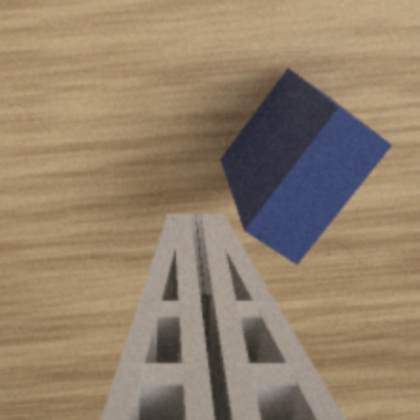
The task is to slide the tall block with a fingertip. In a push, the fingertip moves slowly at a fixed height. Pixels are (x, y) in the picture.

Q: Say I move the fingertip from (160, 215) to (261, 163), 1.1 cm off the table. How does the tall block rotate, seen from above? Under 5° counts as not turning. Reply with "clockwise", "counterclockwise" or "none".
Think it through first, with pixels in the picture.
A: In the picture, it goes mostly right.
The center of mass is at (291, 153). Projected to the push's height, it's at (277, 133).
The push's line passes below the center of mass.
Pushing right, below the center of mass, turns it counterclockwise.
Answer: counterclockwise
